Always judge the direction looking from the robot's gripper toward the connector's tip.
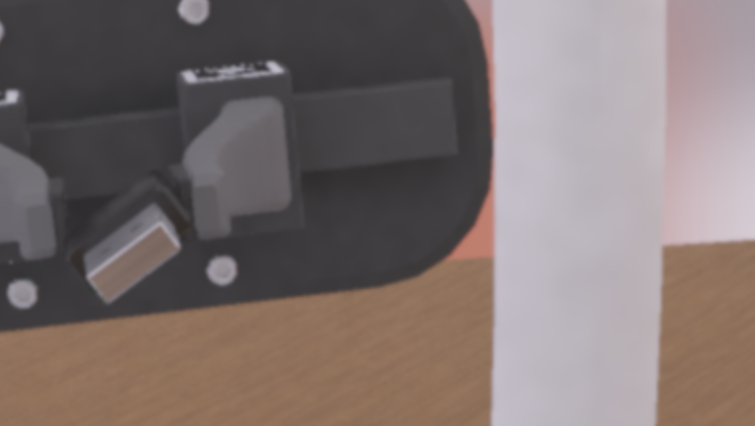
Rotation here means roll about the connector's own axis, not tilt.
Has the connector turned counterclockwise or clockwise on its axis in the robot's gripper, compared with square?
clockwise
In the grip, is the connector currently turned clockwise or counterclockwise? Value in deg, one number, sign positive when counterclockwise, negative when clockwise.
-31
